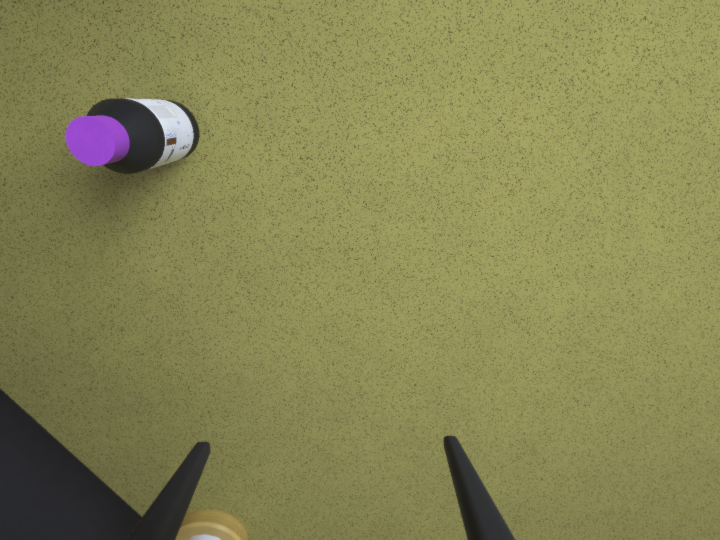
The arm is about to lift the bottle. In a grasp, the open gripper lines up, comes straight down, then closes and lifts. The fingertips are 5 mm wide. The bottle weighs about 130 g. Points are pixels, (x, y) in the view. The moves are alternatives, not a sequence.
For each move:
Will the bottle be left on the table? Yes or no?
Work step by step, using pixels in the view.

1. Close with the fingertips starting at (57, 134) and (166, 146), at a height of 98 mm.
Way in: clear.
The fingers overlap it by 21 mm from their tips.
Width at the pads: 29 mm
Once gripped, the pads press on it about 15° from head-on.
Weight: about 130 g
Center of mass: (143, 134), 0 mm horizontally from the middle of where it's gripped
The pads can hold that.
Answer: No

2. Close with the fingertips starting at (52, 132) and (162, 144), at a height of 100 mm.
Way in: clear.
The fingers overlap it by 18 mm from their tips.
Width at the pads: 27 mm
Once gripped, the pads press on it head-on.
Weight: about 130 g
Center of mass: (143, 134), 1 mm horizontally from the middle of where it's gripped
The pads can hold that.
Answer: No

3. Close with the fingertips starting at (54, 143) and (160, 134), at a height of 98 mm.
Way in: clear.
The fingers overlap it by 20 mm from their tips.
Width at the pads: 27 mm
Once gripped, the pads press on it head-on.
Weight: about 130 g
Center of mass: (143, 134), 1 mm horizontally from the middle of where it's gripped
The pads can hold that.
Answer: No

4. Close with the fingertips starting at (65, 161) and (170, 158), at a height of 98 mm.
Way in: clear.
The fingers overlap it by 20 mm from their tips.
They meet a corner or a slope.
That's too steep for friction to hold.
Answer: Yes

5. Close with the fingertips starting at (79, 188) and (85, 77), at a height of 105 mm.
Way in: clear.
The fingers overlap it by 13 mm from their tips.
They meet a corner or a slope.
That's too steep for friction to hold.
Answer: Yes
